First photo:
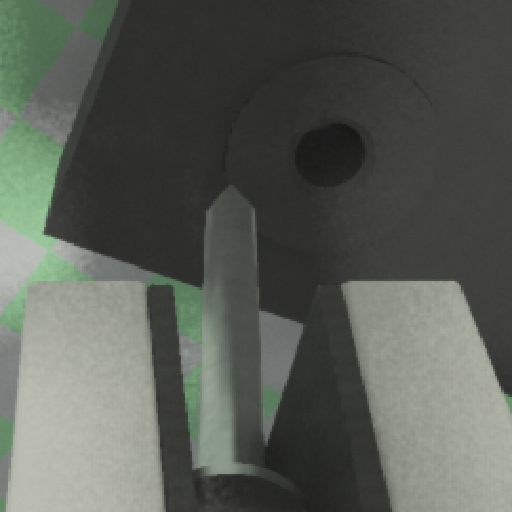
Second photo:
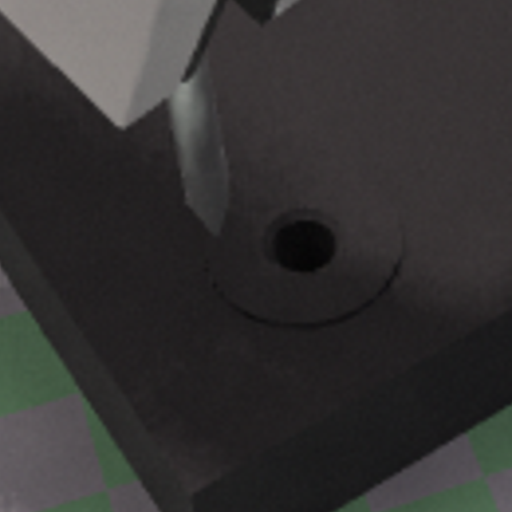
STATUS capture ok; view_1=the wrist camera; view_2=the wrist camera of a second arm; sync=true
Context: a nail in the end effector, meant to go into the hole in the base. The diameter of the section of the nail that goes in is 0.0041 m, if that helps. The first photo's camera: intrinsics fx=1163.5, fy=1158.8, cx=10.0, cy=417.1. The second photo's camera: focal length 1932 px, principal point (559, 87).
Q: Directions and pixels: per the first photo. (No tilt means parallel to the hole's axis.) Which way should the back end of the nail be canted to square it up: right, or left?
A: It should be canted right.
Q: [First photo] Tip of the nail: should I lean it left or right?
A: Left.
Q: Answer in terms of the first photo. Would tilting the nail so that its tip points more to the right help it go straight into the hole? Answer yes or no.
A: no
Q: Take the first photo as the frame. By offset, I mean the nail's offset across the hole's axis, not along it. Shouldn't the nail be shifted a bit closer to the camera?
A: No
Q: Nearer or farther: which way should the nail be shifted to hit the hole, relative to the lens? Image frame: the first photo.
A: Farther
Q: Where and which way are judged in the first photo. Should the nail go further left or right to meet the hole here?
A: right
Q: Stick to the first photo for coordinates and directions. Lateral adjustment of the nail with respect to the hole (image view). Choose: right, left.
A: Right
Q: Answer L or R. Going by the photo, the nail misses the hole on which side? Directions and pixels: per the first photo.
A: L
